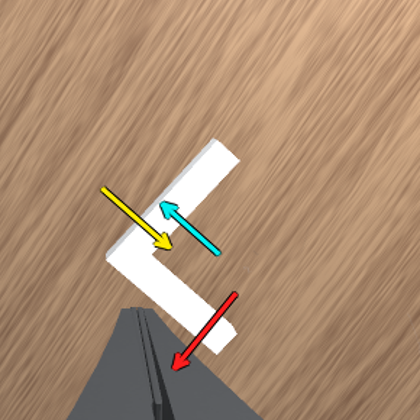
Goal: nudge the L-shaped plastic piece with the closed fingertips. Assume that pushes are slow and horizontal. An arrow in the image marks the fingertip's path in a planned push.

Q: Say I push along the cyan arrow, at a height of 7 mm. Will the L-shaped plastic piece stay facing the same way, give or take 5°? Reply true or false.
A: false
